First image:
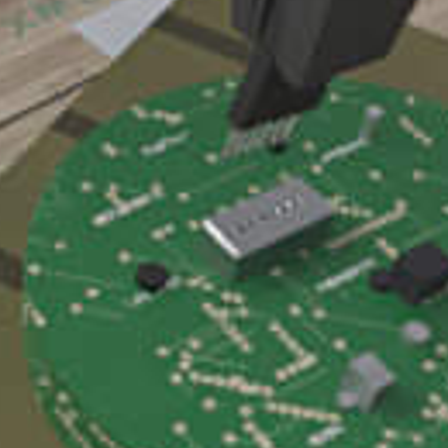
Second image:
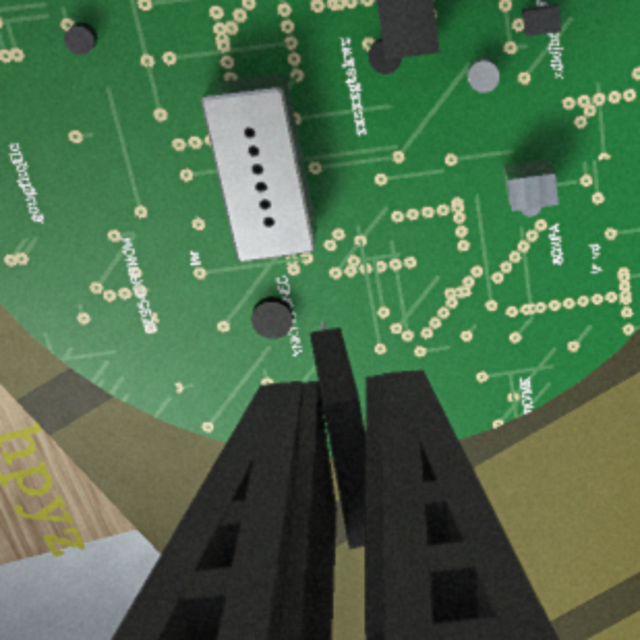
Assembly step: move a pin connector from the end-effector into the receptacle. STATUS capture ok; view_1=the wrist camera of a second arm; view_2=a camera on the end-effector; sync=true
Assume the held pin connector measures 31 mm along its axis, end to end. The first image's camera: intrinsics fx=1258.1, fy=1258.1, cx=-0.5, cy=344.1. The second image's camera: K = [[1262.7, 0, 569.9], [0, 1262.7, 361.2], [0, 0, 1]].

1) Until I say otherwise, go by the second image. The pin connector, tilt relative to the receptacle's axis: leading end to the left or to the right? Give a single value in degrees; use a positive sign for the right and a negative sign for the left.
-4
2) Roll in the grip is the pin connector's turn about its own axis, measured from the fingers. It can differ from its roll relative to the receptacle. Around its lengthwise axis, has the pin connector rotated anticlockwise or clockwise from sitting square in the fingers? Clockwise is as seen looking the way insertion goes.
Anticlockwise
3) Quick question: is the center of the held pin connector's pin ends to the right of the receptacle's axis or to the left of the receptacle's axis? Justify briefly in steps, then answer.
Leading end at (332, 375), receptacle at (259, 178)
Gap along the axis ≈ 29.8 mm
Pushed straight in, it lands at (337, 281)
Its miss has a component of 90.8 px to the right
Scale that way ≈ 7.38 px/mm
Offset = 90.8 / 7.38 = 12.3 mm
Answer: Right
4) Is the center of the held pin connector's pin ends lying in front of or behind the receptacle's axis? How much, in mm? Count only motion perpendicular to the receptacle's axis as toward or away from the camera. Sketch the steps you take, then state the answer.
The second image: leading end at (332, 375), receptacle at (259, 178)
The first image: leading end at (255, 148), receptacle at (270, 214)
Let g be the gap along the axis, d the offset away from the second image's camera, and s the offset to the right in the second image
s ≈ 12.3 mm
In the second image it looks 20.7 mm out along the axis: 0.32 g + 0.94 d - 0.1 s = 20.7
In the first image it looks 9.7 mm out along the axis: 0.73 g - 0.36 d - 0.58 s = 9.7
Solving: g = 29.6 mm, d = 13.3 mm
Answer: Behind, 13.3 mm
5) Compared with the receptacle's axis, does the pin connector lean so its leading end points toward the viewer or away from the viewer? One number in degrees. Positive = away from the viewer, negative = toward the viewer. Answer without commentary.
9
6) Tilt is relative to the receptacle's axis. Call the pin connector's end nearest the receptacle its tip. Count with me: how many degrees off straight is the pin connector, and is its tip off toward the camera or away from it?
9 degrees, away from the camera.
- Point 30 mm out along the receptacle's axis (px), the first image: (303, 86)
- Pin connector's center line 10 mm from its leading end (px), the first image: (277, 101)
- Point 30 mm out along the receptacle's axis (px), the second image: (239, 259)
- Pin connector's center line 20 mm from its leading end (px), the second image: (345, 434)
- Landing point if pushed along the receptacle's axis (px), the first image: (225, 274)
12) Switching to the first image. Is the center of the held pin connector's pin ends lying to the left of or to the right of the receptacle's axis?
Left
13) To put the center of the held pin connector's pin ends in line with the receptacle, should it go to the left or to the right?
Right
